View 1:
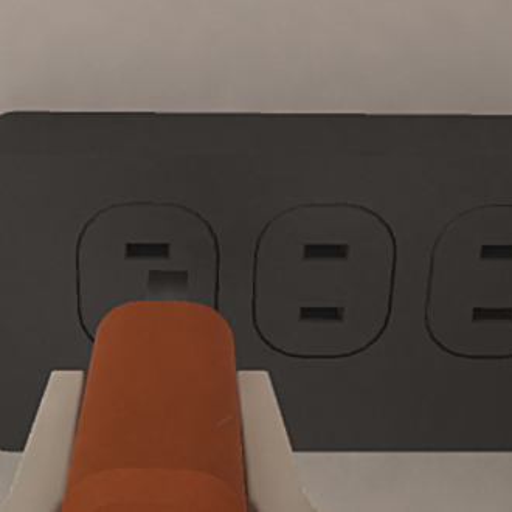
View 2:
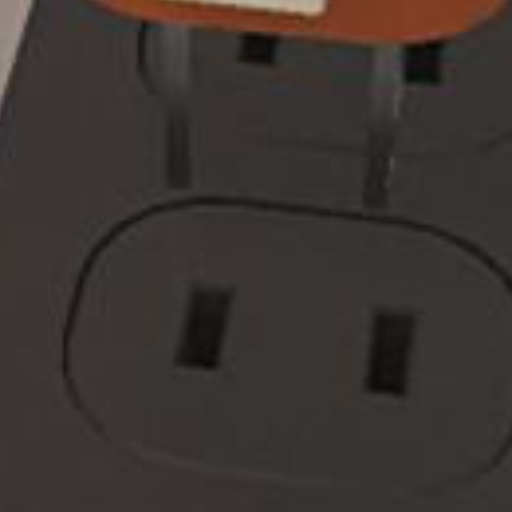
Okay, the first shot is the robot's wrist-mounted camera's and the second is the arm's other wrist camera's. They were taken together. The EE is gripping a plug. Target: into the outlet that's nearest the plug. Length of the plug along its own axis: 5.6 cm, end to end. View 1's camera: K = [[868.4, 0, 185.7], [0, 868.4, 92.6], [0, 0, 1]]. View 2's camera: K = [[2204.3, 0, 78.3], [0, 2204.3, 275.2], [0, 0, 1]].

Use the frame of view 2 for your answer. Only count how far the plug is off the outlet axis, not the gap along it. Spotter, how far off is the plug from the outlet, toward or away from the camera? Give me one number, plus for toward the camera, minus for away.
-4 mm

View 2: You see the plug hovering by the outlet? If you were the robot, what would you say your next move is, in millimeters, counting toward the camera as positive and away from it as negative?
+4 mm

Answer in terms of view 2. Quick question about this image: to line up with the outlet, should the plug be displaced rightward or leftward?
It should be displaced rightward.

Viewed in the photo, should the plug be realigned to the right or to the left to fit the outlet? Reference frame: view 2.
Right
